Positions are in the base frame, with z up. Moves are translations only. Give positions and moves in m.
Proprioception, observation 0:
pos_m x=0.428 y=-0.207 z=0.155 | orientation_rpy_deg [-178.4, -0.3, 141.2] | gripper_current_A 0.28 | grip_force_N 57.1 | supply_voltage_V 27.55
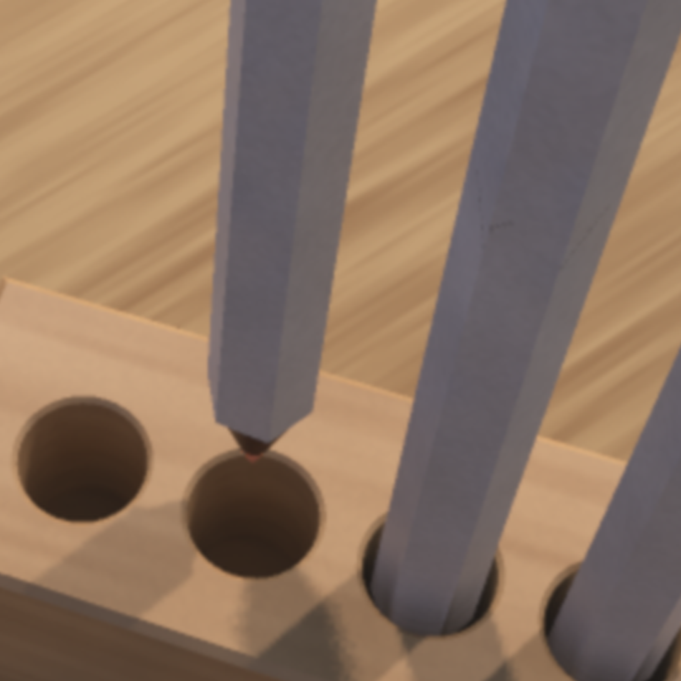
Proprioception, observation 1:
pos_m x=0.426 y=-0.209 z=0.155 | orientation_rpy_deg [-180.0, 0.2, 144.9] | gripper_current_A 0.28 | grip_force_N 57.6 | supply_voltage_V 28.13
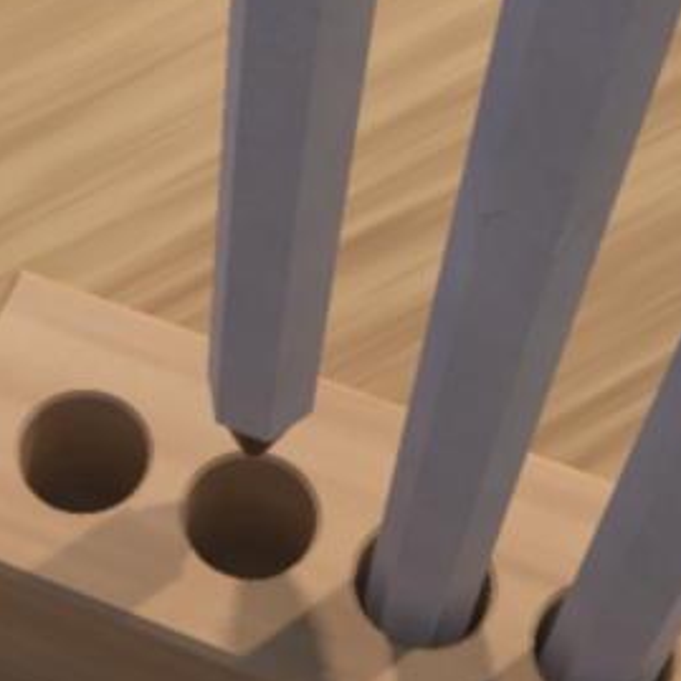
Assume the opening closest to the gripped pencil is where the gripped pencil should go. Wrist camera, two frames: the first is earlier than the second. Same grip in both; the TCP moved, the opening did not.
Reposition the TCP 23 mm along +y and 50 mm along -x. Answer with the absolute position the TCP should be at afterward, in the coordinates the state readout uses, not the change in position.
x=0.376 y=-0.186 z=0.155
